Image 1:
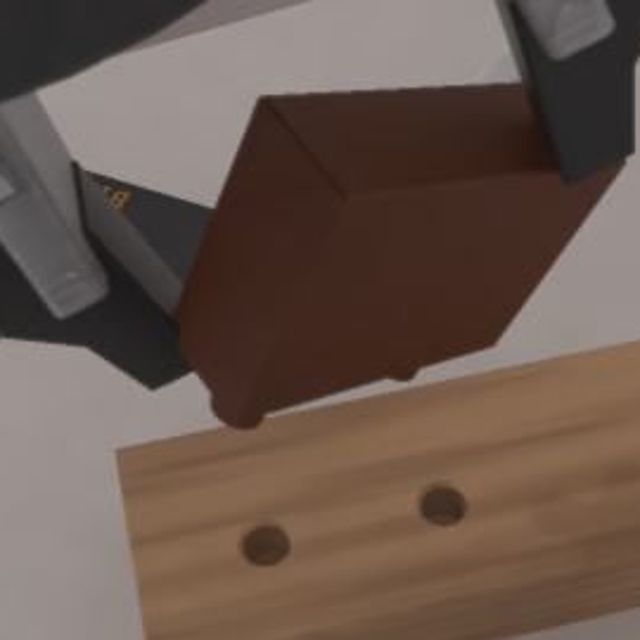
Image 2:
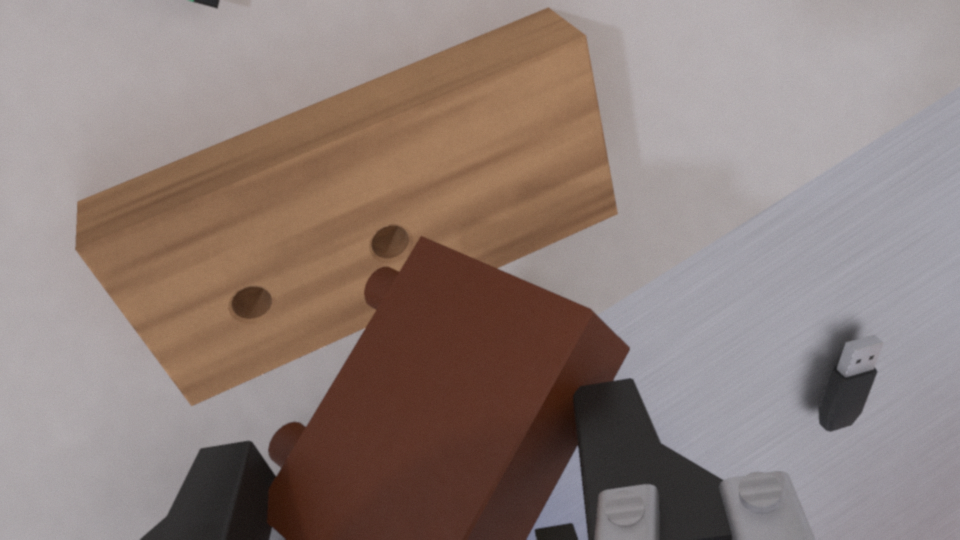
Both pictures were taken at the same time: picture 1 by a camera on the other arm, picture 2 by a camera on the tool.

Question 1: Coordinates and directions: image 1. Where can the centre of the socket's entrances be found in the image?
(355, 523)

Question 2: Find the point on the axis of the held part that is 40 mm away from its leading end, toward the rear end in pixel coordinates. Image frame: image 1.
(452, 153)

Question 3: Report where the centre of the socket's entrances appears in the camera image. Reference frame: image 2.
(322, 274)

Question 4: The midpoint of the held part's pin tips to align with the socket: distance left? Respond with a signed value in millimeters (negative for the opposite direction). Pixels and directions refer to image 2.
-3.5

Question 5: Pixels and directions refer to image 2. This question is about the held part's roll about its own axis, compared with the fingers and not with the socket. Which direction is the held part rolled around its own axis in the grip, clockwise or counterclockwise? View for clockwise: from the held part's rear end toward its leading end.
counterclockwise

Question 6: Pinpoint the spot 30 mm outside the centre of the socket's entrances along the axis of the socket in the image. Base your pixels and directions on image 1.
(347, 407)

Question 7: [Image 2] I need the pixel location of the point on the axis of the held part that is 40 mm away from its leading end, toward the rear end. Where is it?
(510, 474)

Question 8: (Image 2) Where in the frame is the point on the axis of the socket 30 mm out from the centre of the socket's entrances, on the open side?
(358, 370)

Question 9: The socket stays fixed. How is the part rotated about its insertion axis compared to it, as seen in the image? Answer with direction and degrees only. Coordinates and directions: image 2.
counterclockwise 24 degrees

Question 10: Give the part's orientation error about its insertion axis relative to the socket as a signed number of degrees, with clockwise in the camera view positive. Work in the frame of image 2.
-24°

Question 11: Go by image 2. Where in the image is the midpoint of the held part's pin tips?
(333, 362)

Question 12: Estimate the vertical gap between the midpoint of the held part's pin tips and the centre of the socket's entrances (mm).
30.3 mm

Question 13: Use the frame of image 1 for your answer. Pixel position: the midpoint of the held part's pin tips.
(318, 386)

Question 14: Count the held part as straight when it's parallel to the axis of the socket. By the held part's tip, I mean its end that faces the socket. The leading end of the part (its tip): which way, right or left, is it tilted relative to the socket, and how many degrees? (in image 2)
Left, 26°

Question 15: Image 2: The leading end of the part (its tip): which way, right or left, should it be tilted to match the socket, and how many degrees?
Right, 26°

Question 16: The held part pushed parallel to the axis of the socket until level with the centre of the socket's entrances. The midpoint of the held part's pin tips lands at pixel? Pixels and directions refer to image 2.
(300, 264)

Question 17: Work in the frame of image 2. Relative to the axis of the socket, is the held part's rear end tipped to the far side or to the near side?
near side

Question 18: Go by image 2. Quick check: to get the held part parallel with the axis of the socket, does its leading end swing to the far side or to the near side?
near side

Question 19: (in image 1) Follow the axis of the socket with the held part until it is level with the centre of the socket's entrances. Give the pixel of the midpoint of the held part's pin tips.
(331, 506)

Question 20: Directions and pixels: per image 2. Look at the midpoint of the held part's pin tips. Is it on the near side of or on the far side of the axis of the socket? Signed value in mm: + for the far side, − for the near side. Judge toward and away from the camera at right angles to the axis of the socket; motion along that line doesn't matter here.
-4.0

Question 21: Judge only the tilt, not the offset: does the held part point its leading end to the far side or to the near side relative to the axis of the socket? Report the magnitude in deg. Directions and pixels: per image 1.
near side, 4°

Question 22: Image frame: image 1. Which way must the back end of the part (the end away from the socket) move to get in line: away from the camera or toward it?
Toward it

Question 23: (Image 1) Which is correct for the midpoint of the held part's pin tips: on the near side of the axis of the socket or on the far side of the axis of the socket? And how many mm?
far side, 3.8 mm

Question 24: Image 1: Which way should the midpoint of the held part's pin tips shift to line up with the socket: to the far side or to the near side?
near side
